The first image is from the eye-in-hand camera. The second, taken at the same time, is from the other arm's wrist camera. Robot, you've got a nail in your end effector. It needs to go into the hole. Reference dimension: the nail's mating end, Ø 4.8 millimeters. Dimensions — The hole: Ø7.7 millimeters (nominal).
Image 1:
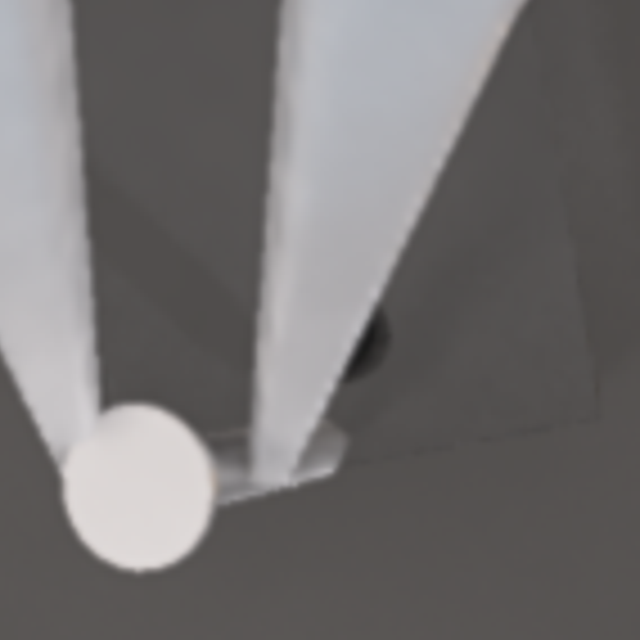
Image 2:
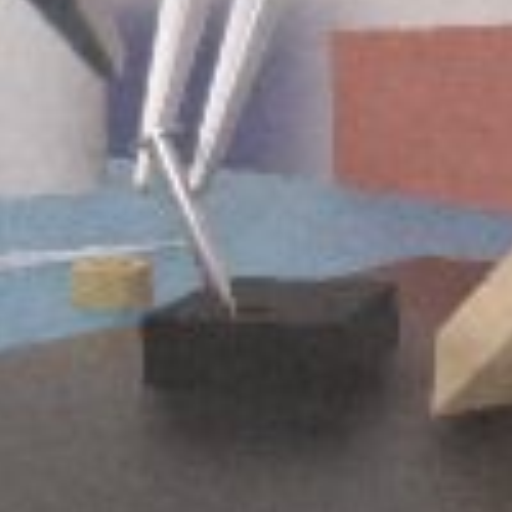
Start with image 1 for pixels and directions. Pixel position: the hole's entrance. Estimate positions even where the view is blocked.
(344,336)
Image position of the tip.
(346,439)
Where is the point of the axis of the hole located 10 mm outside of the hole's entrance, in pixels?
(355,342)
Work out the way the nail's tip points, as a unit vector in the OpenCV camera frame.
[0.46, -0.08, 0.88]
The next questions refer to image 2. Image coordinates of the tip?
(232,315)
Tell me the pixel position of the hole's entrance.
(254,308)
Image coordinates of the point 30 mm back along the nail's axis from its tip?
(171,173)
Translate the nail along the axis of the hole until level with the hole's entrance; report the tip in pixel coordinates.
(232,317)
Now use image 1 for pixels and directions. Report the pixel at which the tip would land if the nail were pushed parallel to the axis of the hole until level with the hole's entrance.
(346,438)
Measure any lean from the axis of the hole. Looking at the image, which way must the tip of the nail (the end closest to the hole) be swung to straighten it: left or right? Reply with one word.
left
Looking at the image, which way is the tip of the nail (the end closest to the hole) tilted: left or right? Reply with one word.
right
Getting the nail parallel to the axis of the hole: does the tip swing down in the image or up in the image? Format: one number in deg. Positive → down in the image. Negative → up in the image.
0
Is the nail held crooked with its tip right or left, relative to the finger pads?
Right
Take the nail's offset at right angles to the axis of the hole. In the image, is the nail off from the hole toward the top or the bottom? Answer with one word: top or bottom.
bottom
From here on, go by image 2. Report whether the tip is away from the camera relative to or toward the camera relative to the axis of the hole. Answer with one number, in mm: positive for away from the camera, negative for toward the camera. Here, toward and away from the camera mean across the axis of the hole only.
-7
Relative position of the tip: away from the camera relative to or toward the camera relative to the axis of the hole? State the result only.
Toward
